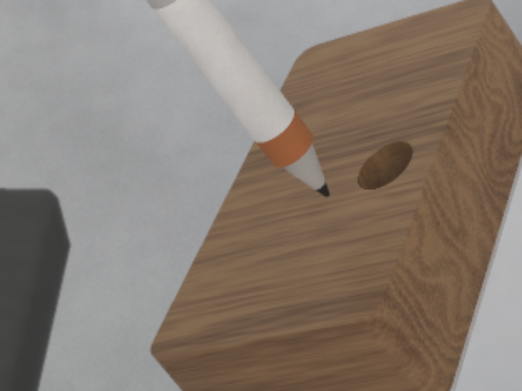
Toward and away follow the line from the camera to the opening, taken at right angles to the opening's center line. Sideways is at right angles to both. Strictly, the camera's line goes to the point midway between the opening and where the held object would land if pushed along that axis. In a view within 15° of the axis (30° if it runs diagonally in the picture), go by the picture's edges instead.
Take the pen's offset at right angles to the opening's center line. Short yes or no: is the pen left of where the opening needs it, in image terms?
Yes

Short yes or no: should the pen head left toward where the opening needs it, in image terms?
No

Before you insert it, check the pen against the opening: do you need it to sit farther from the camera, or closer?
Farther

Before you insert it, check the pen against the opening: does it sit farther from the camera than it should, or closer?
Closer

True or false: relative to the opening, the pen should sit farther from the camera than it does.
True

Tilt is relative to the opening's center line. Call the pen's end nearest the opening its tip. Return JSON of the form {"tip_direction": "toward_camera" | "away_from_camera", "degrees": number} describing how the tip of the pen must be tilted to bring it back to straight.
{"tip_direction": "toward_camera", "degrees": 2}
